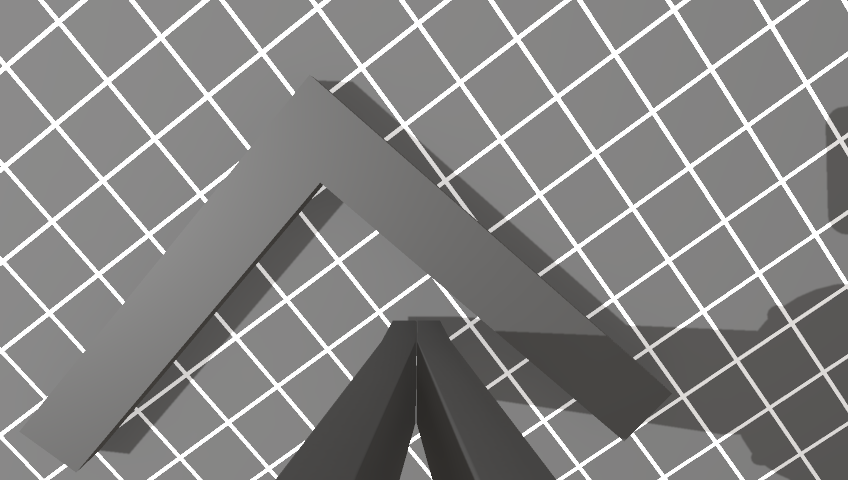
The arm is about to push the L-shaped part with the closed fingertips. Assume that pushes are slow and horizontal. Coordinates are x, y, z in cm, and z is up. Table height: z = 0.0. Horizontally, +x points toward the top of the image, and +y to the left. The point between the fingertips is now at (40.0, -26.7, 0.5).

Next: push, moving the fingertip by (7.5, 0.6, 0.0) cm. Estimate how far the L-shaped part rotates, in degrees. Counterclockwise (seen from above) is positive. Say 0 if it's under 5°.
37

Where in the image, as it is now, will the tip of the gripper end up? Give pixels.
(391, 73)

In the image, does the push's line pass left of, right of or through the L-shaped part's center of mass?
Right of it

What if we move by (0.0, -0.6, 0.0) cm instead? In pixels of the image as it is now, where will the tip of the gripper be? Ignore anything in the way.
(439, 358)
